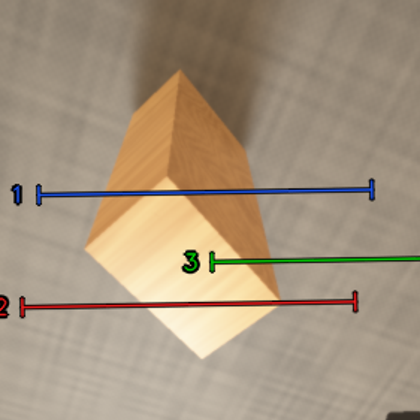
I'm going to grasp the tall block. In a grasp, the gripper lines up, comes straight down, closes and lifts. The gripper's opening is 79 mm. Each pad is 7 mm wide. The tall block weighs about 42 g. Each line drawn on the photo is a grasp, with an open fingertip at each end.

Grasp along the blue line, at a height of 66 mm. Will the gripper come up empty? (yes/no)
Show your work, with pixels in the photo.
Open fingertips: (38, 195) and (371, 189)
Way in: clear.
The fingers overlap it by 36 mm from their tips.
Width at the pads: 33 mm
Once gripped, the pads press on it about 5° from head-on.
Weight: about 42 g
Center of mass: (188, 185), 5 mm horizontally from the middle of where it's gripped
The pads can hold that.
Answer: no
